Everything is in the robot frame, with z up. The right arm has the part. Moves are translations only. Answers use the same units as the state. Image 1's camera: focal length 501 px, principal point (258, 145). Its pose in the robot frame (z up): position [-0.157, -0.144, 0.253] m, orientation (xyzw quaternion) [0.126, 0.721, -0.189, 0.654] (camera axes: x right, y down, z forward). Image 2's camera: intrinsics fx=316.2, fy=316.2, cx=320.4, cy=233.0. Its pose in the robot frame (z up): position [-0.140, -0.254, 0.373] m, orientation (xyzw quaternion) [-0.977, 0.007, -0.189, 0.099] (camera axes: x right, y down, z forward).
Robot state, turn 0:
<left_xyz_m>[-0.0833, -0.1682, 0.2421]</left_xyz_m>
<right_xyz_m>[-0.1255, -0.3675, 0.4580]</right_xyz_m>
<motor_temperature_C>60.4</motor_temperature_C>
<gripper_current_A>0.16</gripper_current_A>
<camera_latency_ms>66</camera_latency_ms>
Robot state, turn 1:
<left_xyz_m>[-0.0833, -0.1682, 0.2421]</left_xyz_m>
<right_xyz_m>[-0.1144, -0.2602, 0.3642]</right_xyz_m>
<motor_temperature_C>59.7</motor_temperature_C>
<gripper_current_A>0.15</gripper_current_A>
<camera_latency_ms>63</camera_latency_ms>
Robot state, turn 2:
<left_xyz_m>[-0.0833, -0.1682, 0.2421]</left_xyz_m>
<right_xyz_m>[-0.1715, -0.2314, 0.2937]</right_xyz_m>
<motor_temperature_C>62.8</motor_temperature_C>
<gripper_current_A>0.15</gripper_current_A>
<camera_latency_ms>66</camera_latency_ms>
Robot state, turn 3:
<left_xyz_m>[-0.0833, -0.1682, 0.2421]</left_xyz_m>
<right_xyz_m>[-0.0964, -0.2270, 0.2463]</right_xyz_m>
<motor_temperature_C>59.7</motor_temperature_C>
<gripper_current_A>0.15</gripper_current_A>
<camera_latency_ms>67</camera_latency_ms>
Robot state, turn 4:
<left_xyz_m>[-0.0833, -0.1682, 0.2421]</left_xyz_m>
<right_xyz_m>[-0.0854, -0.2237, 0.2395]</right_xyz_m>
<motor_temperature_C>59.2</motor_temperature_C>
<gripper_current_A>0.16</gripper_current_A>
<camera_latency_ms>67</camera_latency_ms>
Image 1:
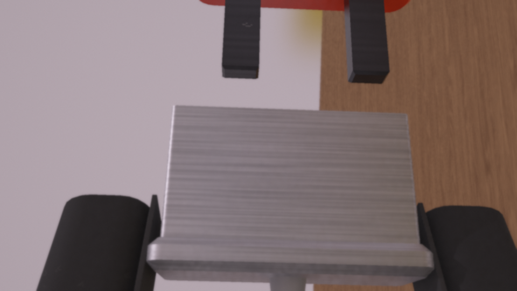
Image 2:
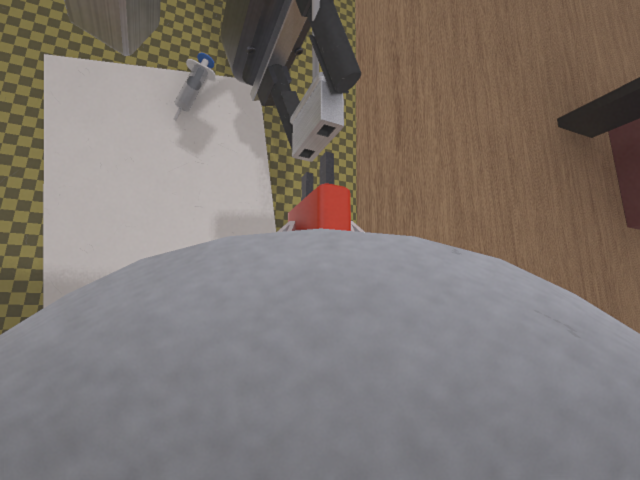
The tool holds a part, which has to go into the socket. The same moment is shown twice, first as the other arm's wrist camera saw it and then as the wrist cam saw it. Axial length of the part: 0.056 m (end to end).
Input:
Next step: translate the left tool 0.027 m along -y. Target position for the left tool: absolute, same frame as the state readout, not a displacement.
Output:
[-0.0833, -0.1952, 0.2421]

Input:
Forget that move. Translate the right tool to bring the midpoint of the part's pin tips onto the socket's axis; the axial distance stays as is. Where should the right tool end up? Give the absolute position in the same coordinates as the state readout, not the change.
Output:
[-0.0870, -0.2234, 0.2427]
